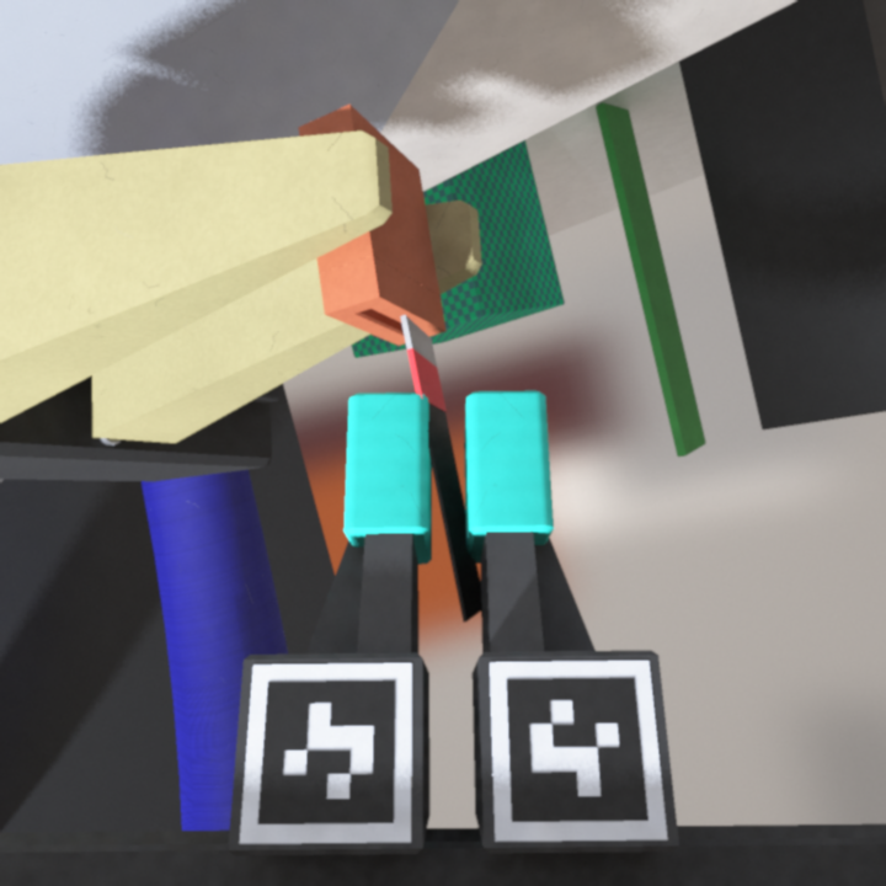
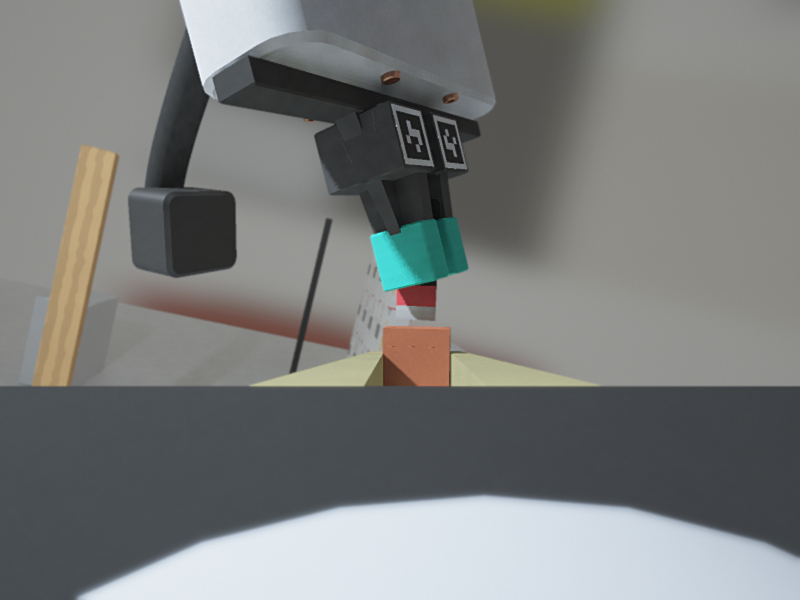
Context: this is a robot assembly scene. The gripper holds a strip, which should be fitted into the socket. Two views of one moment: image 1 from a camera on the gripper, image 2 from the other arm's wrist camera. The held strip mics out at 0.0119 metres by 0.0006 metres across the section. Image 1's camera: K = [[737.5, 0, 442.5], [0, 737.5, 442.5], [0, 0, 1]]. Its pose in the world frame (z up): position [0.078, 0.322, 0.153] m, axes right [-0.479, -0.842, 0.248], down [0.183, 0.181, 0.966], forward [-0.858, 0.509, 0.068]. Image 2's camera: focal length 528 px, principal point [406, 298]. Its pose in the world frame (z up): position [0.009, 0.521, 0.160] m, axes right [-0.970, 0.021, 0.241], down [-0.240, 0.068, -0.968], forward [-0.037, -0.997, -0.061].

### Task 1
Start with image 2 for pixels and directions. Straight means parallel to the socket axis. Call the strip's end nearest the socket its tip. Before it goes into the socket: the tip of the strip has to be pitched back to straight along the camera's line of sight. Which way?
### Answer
Away from the lens

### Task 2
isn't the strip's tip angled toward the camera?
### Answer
yes

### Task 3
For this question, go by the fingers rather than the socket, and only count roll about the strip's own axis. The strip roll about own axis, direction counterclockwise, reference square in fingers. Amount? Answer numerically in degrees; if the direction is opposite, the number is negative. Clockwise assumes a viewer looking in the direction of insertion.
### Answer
13

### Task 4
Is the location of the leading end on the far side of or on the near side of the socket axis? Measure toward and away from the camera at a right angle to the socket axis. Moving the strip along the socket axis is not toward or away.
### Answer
far side

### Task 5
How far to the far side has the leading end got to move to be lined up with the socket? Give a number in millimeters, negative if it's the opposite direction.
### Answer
-4.0

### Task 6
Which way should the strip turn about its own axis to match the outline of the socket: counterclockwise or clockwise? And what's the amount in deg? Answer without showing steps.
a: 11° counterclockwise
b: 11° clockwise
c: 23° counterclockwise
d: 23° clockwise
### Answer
a

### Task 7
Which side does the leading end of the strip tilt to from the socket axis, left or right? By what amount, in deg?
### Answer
left, 2°
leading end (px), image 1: [416, 327]
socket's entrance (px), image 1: [390, 323]
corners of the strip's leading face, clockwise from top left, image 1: [400, 316], [405, 314], [431, 338], [426, 339]
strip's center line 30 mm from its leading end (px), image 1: [466, 571]
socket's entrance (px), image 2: [417, 327]
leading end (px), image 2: [415, 319]
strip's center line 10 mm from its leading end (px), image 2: [416, 285]
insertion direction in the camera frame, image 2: [-0.01, 1.00, 0.04]
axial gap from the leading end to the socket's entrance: 1.9 mm
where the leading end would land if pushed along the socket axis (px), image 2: [415, 326]
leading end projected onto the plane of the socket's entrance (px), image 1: [414, 313]
